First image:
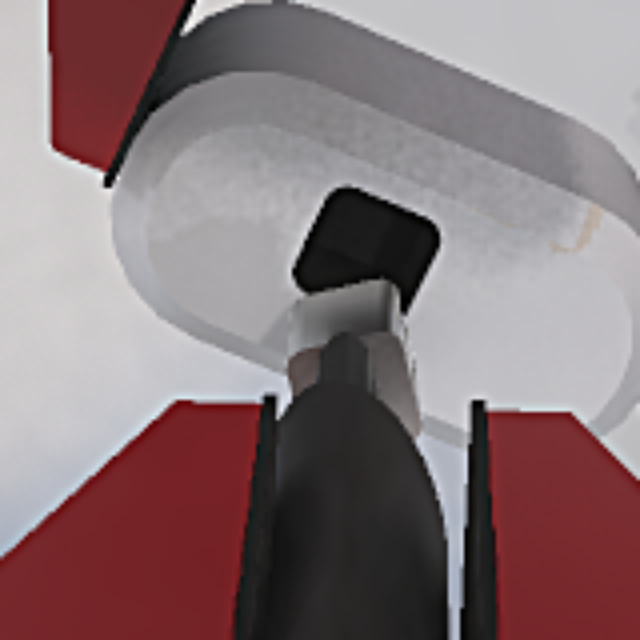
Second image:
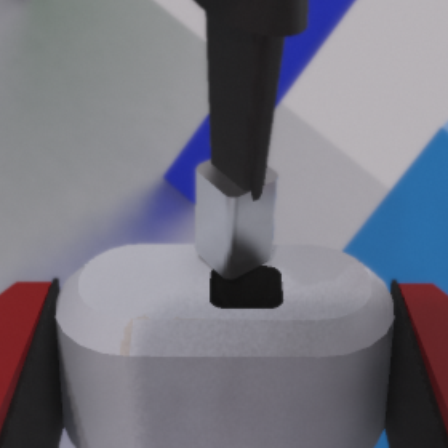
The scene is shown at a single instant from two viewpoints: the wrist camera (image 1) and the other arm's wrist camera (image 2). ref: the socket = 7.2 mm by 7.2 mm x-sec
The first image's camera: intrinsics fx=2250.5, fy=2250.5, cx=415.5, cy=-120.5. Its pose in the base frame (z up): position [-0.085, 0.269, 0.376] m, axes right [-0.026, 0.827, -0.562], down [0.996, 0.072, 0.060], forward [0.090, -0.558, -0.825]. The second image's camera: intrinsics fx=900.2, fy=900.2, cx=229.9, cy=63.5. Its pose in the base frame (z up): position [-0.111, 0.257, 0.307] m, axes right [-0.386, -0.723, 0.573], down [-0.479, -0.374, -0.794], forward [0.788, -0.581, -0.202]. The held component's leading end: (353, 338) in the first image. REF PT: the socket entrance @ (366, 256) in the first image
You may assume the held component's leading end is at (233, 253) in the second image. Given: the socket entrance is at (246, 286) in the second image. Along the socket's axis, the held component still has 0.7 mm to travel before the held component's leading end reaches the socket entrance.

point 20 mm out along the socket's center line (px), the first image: (355, 423)
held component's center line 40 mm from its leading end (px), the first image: (359, 633)
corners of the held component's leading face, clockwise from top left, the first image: (286, 299), (393, 273), (418, 377), (312, 402)
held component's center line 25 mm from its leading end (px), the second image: (243, 43)
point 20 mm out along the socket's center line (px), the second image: (249, 101)
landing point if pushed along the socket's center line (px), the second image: (233, 259)
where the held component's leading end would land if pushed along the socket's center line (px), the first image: (353, 332)
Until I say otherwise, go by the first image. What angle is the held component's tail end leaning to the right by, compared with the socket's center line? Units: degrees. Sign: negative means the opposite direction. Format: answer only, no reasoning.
2
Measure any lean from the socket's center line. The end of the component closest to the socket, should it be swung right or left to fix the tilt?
It should be swung right.
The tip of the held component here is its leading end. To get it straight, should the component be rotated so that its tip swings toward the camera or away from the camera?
Toward the camera
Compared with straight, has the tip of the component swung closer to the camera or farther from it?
farther
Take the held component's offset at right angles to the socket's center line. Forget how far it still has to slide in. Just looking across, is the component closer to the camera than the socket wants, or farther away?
farther away
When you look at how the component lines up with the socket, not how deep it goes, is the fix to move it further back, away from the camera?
No
